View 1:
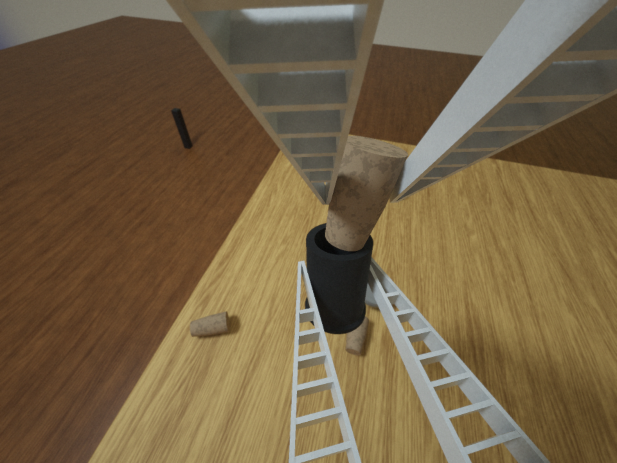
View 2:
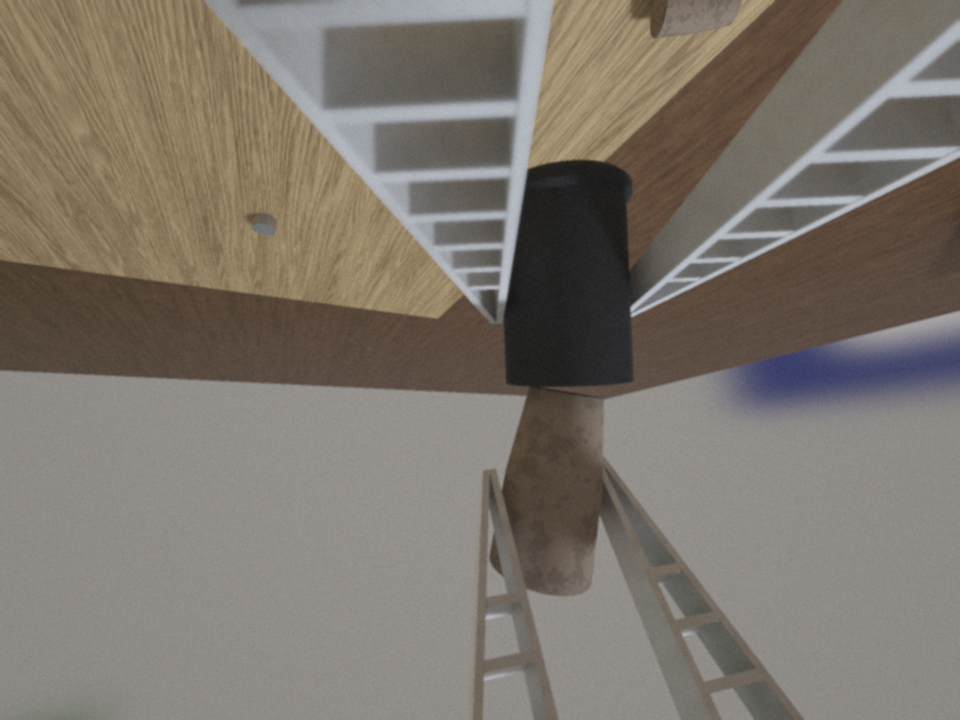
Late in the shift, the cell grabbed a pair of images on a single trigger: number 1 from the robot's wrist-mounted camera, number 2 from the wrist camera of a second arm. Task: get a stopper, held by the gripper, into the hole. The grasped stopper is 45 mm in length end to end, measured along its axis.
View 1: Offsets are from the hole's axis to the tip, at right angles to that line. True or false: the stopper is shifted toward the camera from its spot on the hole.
True
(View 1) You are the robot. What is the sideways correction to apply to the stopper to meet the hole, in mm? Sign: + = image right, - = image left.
-2.5 mm
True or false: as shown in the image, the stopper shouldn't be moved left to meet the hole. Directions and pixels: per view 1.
False
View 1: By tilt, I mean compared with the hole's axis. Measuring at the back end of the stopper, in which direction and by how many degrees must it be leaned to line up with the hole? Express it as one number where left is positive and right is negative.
+11°
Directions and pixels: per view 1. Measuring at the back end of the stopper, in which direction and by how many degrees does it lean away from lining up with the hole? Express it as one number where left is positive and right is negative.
-11°
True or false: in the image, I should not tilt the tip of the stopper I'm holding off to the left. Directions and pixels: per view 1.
True
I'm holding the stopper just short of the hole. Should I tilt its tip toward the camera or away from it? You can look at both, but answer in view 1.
Away from the camera.
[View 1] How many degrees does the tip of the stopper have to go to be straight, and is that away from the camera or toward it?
2°, away from the camera
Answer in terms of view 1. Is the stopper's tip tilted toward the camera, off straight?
Yes.
